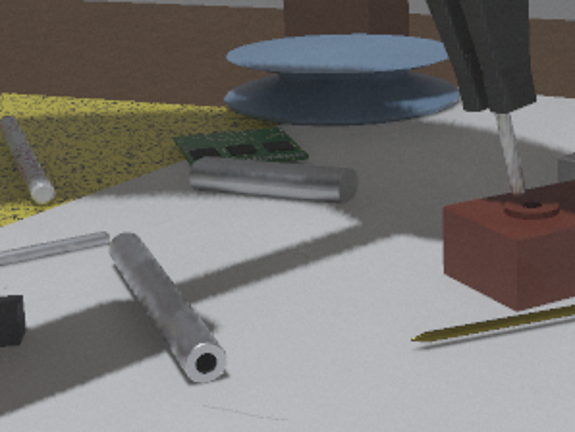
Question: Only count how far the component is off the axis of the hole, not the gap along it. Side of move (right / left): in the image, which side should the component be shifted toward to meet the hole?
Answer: Right
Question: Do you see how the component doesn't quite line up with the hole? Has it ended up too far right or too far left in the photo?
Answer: It's ended up too far left.
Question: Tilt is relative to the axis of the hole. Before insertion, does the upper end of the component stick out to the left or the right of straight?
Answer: left
